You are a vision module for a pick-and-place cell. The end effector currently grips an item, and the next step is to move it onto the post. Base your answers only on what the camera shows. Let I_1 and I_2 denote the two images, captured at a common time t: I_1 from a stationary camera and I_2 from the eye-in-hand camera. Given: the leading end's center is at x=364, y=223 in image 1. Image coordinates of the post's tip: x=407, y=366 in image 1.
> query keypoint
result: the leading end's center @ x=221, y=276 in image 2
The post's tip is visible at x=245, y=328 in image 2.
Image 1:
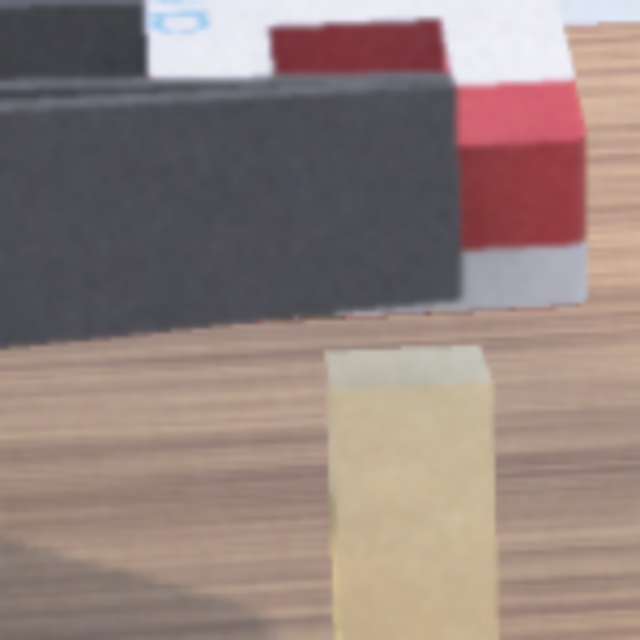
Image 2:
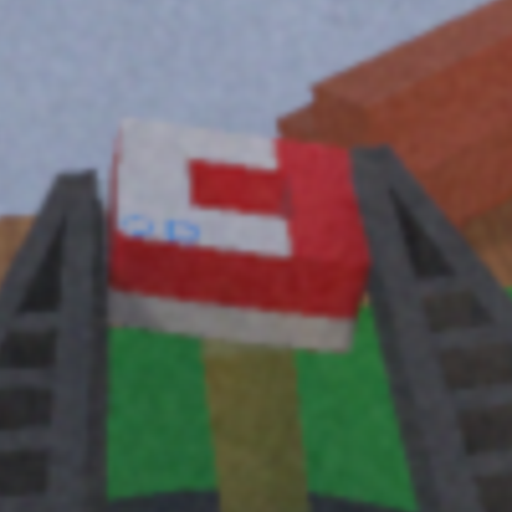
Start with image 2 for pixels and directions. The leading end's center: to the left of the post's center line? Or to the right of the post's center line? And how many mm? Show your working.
Leading end at x=221, y=276, post at x=245, y=328
Gap along the axis ≈ 7.5 mm
Pushed straight on, it lands at x=228, y=341
Its miss has a component of 18.6 px to the left
Scale that way ≈ 10.78 px/mm
Offset = 18.6 / 10.78 = 1.7 mm
So: Left, 1.7 mm
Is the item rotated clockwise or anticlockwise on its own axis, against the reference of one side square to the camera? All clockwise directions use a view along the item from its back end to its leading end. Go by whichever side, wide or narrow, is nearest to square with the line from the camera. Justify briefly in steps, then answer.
Across its leading end, its midline runs from x=102, y=259 to x=338, y=290
Square to the camera, that would run from x=103, y=250 to x=338, y=299
So it's rolled about 9° anticlockwise
So: Anticlockwise
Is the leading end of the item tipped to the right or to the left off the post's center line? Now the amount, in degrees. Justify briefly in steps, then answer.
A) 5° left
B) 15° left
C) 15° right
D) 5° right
Leading end at x=221, y=276
10 mm back along its center line: x=240, y=185
If it were straight, that would be at x=211, y=184
The difference has a component of 29.3 px to the right
At about 11.28 px/mm, that's 29.3 / 11.28 = 2.6 mm
Its back end leans asin(2.6 / 10) = 15° that way, so its leading end points to the left
So: B
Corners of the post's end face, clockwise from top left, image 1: x=324, y=352, x=479, y=345, x=492, y=381, x=332, y=388
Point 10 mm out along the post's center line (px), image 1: x=402, y=181
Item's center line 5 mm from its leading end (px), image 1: x=362, y=139
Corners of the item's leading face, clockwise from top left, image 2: x=103, y=201, x=326, y=231, x=351, y=355, x=100, y=325
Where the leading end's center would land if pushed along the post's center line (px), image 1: x=368, y=360
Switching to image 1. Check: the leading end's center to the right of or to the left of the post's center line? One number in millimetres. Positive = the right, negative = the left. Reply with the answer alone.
-2.0
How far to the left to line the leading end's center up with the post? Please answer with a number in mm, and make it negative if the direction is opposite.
-2.0
